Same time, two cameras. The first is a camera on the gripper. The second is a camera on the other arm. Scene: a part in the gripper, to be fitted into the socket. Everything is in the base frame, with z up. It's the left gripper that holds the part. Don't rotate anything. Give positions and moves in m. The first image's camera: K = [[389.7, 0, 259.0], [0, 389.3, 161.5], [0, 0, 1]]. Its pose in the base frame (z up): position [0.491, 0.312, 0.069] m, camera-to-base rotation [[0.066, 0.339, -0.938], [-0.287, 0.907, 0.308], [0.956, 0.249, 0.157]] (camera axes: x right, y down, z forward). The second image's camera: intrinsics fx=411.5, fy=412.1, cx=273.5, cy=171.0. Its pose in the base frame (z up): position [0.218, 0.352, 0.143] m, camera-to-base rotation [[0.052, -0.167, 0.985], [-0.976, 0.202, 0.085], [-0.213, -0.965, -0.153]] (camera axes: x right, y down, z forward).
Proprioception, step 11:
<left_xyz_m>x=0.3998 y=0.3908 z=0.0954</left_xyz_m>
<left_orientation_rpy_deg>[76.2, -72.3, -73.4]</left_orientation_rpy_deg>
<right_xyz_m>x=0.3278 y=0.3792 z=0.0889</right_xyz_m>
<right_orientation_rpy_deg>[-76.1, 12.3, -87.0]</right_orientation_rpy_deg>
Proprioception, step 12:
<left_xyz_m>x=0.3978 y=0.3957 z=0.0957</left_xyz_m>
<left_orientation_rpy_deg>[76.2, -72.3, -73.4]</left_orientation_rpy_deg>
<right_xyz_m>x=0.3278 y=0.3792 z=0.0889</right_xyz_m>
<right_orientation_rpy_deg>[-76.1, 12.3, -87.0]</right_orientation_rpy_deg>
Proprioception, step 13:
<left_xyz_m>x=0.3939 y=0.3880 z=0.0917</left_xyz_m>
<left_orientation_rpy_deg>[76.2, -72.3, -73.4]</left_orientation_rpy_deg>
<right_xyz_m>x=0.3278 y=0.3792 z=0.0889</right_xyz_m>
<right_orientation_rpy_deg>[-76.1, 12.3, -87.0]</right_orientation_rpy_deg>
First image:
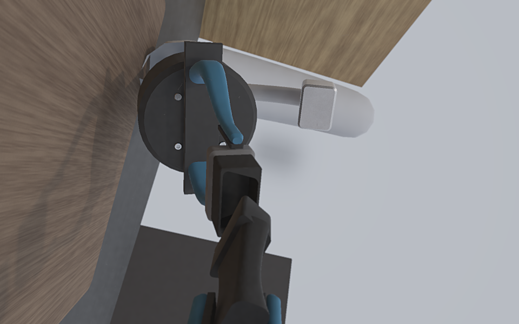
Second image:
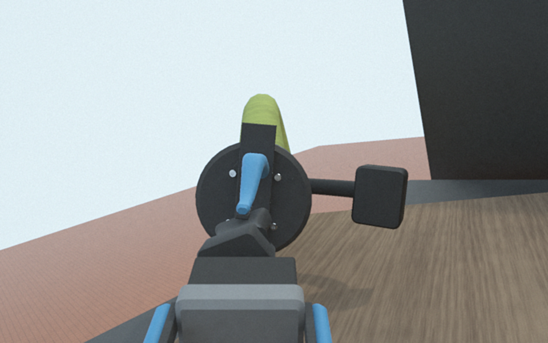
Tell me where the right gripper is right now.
x=0.3278 y=0.3792 z=0.0889
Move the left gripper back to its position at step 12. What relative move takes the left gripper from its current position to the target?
x=0.0039 y=0.0077 z=0.0040
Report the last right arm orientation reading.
[-76.1, 12.3, -87.0]
